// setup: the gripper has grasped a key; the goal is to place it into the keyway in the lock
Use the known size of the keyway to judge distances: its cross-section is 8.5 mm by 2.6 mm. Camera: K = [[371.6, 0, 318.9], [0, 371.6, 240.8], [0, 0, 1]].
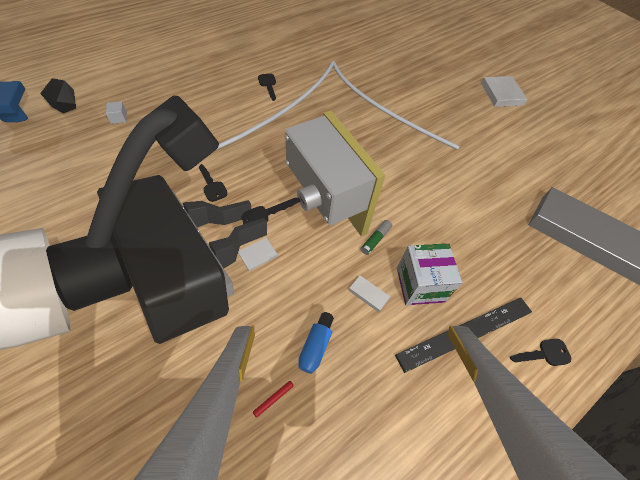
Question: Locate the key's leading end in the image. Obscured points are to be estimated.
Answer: (300,199)
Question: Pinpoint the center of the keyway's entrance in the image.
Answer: (302,200)
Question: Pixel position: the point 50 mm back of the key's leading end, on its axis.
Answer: (247,220)
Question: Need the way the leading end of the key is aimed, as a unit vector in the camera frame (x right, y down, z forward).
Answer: [0.93, -0.37, 0.02]
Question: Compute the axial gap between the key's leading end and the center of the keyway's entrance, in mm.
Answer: 0.6 mm
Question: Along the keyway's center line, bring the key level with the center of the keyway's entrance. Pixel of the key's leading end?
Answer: (300,199)
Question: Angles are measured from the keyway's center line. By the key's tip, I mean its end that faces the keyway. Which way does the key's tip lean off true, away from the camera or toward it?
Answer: Toward
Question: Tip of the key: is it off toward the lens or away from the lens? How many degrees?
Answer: Toward the lens, 17°
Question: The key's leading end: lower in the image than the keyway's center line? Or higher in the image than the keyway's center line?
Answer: higher
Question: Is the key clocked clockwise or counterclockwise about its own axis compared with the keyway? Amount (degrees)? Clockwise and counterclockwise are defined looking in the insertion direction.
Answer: Unclear from this view: probably between 8° counterclockwise and 58° counterclockwise. I'd look again from closer, or from another side.
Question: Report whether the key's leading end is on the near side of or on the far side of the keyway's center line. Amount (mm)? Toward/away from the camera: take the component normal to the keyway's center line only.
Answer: Unclear from this view: somewhere between 8.0 mm to the near side and 5.0 mm to the far side. A closer look or another angle would help.
